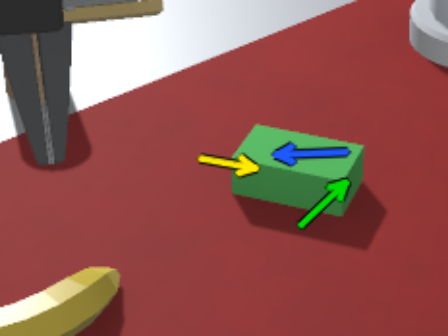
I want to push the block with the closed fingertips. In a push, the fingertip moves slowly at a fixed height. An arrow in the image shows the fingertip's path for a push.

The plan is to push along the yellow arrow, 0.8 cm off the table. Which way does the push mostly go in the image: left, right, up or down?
right

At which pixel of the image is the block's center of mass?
(297, 169)

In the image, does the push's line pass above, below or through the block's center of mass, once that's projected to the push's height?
Through it

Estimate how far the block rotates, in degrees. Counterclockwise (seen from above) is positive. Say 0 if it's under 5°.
0
